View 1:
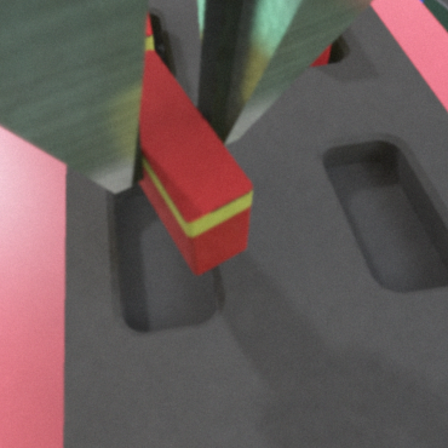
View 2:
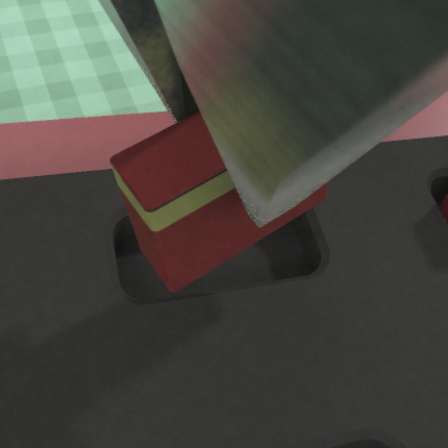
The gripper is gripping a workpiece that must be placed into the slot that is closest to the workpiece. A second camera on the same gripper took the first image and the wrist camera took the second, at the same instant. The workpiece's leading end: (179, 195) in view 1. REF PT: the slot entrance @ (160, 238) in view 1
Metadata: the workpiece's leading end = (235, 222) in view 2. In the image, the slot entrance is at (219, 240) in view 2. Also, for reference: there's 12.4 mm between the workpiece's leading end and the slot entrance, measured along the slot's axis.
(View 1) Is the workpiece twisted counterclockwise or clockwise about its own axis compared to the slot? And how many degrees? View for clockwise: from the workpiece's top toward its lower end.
counterclockwise, 20°

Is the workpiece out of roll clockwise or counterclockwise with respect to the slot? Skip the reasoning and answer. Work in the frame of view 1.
counterclockwise

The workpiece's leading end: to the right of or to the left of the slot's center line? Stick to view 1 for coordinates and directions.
right

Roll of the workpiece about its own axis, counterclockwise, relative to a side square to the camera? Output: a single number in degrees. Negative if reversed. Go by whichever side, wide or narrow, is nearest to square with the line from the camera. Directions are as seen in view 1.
20

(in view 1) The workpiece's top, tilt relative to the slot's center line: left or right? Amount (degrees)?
left, 2°

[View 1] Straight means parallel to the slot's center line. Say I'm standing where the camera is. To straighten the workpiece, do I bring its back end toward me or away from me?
Away

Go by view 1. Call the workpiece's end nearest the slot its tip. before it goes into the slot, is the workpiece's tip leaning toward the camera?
no
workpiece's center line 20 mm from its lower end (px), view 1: (167, 126)
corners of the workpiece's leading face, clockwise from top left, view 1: (119, 149), (165, 125), (248, 247), (195, 277)
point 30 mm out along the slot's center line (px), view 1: (140, 122)
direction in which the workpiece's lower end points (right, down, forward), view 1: [0.10, 0.47, 0.88]
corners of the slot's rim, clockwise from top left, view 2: (109, 212), (299, 189), (330, 268), (122, 301)
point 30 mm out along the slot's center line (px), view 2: (248, 117)
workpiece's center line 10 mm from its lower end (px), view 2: (232, 180)
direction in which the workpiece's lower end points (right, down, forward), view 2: [0.05, 0.58, 0.81]
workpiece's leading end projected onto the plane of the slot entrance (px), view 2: (224, 263)
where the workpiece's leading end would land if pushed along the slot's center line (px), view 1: (183, 236)

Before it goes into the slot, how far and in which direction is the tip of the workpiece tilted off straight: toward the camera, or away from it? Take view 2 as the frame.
2° away from the camera

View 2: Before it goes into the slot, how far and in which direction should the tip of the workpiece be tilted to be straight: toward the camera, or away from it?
2° toward the camera
